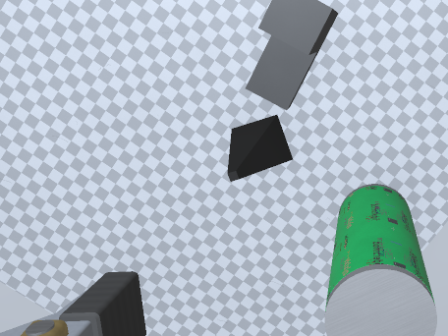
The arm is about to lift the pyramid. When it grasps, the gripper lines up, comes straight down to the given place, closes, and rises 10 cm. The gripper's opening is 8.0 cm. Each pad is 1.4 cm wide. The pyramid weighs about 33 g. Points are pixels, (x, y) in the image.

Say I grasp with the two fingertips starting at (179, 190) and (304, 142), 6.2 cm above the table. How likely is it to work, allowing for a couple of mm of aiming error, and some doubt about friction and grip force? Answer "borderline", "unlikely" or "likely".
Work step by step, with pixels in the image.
Way in: clear.
The fingers overlap it by 2.0 cm from their tips.
Width at the pads: 1.2 cm
Once gripped, the pads press on it about 10° from head-on.
Weight: about 33 g
Center of mass: (255, 151), 0.0 cm horizontally from the middle of where it's gripped
The pads can hold that.
Answer: likely
